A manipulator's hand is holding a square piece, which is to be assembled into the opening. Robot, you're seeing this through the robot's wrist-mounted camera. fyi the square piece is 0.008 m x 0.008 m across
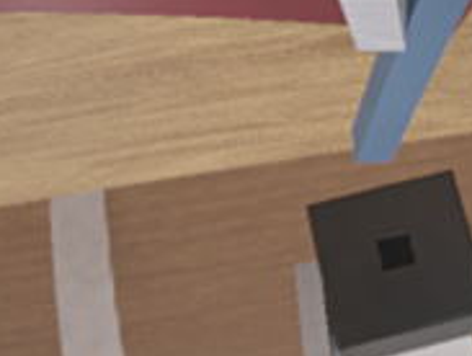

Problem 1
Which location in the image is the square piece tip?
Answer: (371, 145)
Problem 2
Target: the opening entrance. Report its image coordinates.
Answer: (395, 251)
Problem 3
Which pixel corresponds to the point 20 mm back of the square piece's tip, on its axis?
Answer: (390, 98)
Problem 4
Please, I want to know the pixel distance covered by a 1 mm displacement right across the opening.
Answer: 3.6
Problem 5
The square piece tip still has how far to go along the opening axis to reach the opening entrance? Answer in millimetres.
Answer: 49.0 mm
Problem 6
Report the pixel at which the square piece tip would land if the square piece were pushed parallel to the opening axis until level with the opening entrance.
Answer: (388, 219)
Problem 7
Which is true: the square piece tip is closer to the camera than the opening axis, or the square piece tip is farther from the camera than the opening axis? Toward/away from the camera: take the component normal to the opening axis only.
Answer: Farther
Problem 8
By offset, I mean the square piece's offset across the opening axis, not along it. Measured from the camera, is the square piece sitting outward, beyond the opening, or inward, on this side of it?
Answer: Outward
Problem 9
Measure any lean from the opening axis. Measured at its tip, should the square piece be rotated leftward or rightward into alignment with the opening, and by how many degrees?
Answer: Rightward, 16°
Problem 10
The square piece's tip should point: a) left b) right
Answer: b
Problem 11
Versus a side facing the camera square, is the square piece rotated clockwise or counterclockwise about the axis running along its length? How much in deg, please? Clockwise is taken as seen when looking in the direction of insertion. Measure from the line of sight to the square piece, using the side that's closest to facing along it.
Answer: 26 degrees counterclockwise
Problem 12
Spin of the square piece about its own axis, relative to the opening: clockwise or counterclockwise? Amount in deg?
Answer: 5 degrees clockwise
